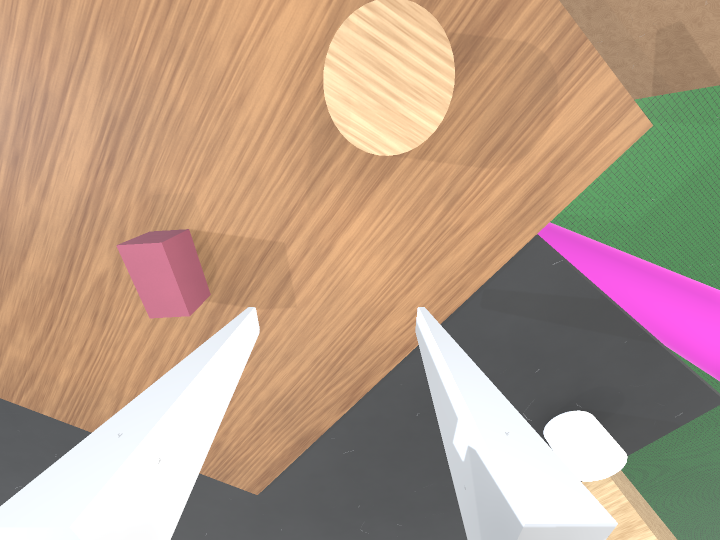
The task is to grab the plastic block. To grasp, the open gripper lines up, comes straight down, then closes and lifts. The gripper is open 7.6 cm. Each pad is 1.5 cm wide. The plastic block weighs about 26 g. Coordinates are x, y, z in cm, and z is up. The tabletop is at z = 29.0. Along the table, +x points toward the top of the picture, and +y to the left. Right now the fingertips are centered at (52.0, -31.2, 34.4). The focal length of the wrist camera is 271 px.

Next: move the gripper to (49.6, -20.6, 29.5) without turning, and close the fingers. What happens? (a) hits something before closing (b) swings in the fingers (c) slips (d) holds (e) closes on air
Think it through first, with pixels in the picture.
Open fingertips: (130, 307) and (243, 307)
Their height above the table: 0.5 cm
Way in: clear.
The fingers overlap it by 2.0 cm from their tips.
Width at the pads: 2.4 cm
Once gripped, the pads press on it head-on.
Weight: about 26 g
Center of mass: (169, 273), 2.3 cm horizontally from the middle of where it's gripped
The pads can hold that.
Answer: d
